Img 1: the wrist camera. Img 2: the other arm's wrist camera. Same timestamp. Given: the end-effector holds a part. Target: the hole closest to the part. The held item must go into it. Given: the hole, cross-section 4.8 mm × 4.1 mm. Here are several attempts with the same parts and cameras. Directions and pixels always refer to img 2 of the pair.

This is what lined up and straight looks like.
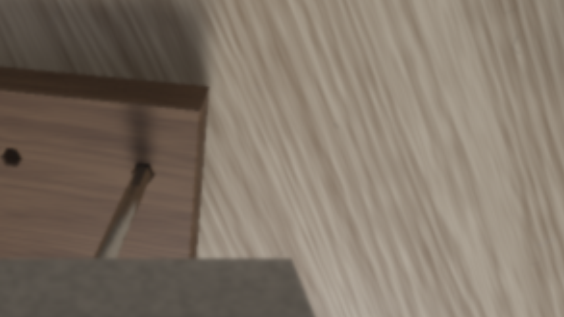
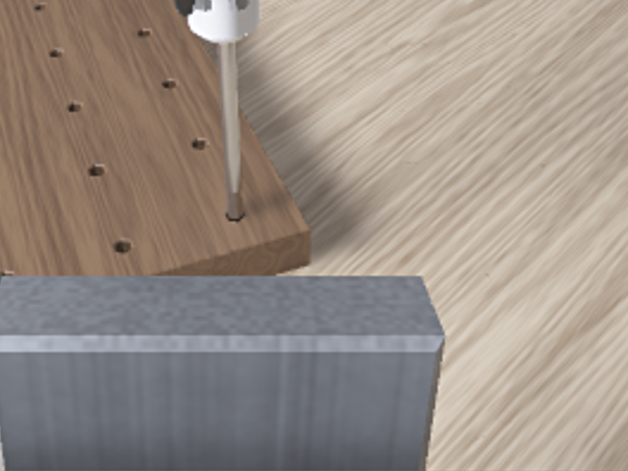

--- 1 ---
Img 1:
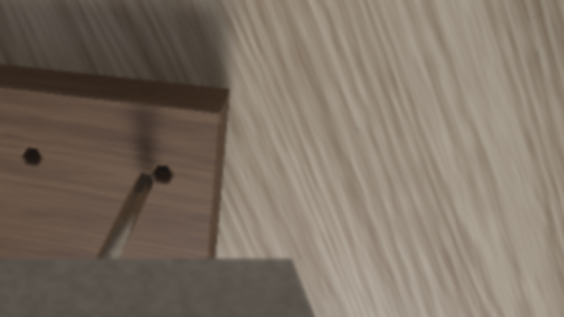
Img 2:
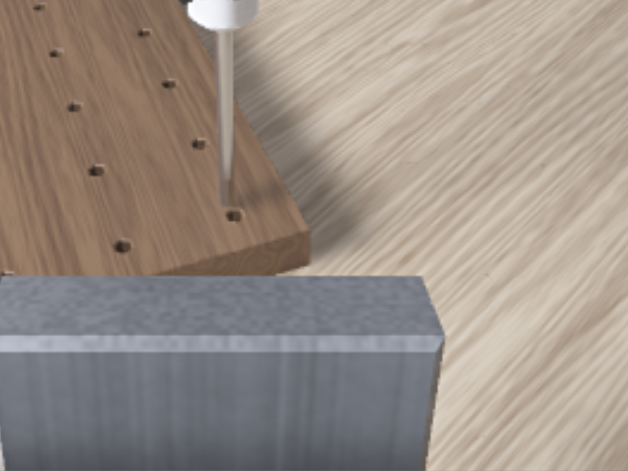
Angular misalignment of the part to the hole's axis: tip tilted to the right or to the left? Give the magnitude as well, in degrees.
Left, 1.9°
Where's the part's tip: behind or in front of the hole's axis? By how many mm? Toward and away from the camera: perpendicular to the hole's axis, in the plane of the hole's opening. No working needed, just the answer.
Behind, 3.0 mm
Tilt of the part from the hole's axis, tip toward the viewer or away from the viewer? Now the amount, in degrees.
Away, 1.0°
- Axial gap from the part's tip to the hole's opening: 2.0 mm

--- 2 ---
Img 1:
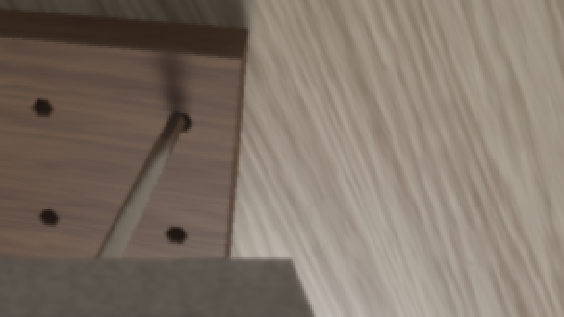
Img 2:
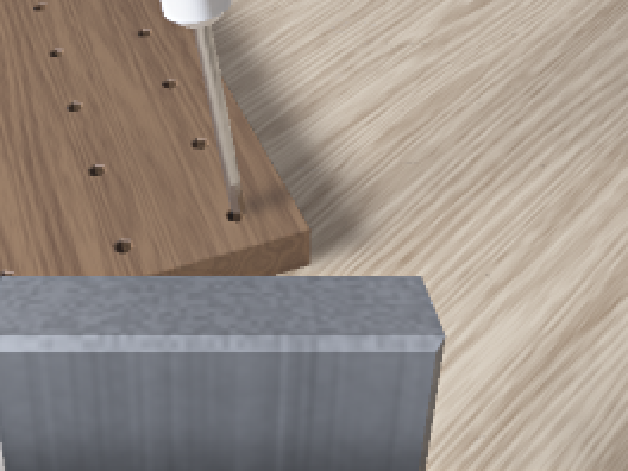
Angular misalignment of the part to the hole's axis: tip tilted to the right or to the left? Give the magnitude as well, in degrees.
Right, 6.2°
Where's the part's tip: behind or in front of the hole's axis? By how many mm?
Behind, 1.0 mm
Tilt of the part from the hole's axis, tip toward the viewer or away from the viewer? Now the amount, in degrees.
Toward, 4.5°
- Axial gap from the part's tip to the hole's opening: 1.2 mm

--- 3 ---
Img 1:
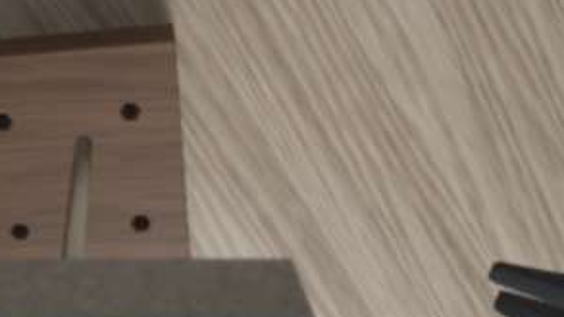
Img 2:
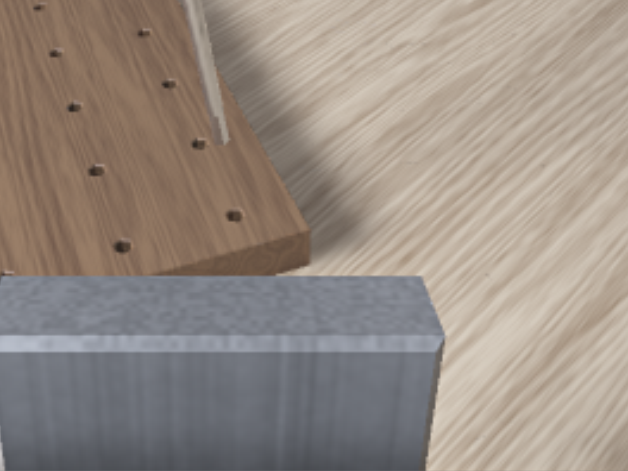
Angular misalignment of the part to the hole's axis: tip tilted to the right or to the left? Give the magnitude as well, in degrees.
Right, 6.2°
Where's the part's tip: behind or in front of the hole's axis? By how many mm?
Behind, 9.9 mm
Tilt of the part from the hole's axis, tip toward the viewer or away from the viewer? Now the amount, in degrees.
Away, 1.5°
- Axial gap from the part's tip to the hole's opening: 17.8 mm

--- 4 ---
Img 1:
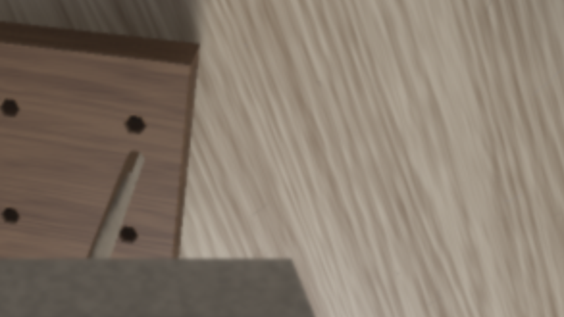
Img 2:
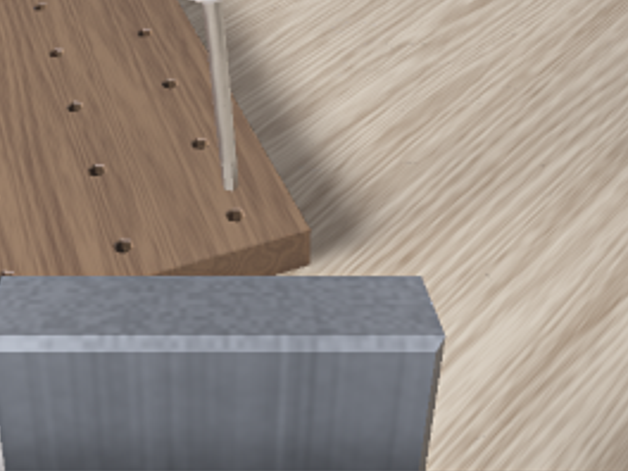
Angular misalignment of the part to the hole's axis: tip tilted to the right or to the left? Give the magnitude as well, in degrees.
Right, 1.7°
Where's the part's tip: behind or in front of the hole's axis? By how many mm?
In front, 3.4 mm
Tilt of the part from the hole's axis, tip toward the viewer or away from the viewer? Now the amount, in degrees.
Away, 2.0°
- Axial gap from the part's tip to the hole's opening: 13.8 mm
